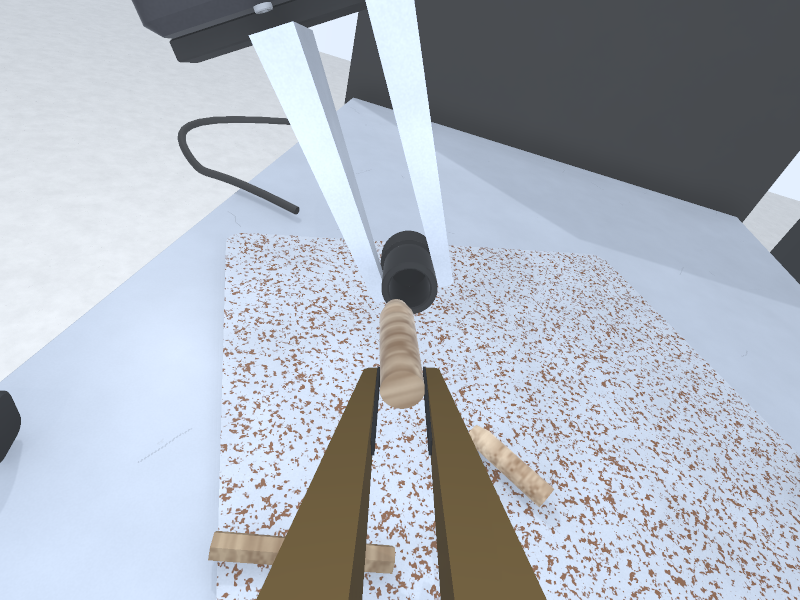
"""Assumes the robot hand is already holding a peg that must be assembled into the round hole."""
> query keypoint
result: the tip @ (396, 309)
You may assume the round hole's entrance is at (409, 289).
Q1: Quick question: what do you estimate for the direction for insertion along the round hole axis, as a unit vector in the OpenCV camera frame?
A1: [0.00, -0.40, 0.91]
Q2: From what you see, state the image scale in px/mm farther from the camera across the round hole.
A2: 2.7
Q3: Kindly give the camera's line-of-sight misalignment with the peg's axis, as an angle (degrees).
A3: 26 degrees
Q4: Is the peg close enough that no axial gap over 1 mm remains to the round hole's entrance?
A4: No
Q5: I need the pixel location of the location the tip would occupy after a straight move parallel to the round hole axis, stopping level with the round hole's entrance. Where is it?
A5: (396, 299)
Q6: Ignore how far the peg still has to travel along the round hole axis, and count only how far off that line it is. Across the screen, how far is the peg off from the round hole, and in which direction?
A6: 4.7 mm to the left
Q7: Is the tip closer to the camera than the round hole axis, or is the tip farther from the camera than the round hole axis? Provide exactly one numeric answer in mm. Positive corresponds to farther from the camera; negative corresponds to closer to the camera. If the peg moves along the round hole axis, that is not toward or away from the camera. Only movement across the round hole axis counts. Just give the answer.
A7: 4.0
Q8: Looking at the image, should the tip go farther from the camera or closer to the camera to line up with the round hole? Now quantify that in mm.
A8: Closer, 4.0 mm
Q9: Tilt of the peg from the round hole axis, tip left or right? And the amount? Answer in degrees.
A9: Left, 3 degrees
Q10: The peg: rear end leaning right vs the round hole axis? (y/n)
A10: Yes
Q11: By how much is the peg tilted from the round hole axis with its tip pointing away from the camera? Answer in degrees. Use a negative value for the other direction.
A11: -2
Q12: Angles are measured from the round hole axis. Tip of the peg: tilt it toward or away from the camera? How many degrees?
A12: Away, 2°
